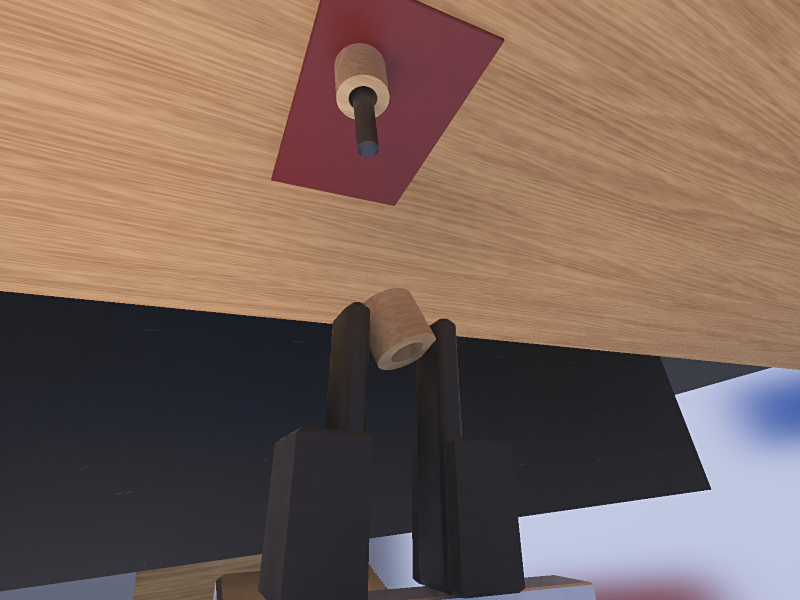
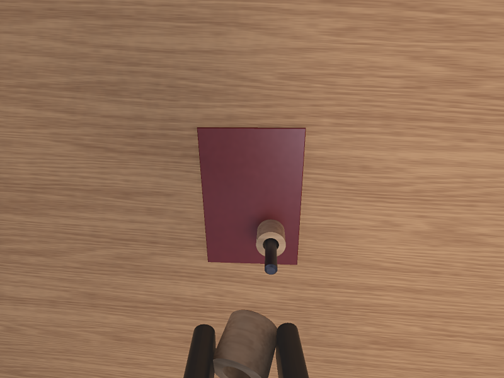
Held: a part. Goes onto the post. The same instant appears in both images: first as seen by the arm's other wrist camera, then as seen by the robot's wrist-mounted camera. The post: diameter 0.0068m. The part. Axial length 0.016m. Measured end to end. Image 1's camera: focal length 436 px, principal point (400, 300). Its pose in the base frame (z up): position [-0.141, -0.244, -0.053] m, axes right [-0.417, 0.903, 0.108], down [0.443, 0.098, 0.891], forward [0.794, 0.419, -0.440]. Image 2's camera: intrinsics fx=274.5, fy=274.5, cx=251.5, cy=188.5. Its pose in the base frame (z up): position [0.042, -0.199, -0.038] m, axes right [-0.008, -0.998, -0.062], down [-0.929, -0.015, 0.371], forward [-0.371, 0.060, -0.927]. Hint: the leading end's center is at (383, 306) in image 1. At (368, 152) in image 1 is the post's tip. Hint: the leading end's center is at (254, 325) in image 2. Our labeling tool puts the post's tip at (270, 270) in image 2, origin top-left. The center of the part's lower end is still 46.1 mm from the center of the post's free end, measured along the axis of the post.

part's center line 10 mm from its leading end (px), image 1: (398, 334)
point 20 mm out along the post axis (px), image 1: (373, 203)
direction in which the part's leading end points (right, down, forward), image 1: [-0.42, -0.78, 0.47]
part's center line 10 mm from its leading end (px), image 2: (244, 355)
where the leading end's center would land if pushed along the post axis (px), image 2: (259, 248)
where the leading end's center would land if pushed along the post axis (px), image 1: (371, 184)

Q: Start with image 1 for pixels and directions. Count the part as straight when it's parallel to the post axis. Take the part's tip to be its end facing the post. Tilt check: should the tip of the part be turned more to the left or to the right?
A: right

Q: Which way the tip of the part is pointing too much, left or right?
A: It points too much to the left.

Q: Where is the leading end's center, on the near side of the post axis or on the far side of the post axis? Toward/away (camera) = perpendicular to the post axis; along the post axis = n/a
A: far side

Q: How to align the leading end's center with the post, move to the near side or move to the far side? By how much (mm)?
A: 14.7 mm to the near side

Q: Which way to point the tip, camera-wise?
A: Toward the camera.

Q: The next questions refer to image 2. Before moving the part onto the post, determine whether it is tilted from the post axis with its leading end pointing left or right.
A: right

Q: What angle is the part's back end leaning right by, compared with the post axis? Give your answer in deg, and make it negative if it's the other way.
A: -15
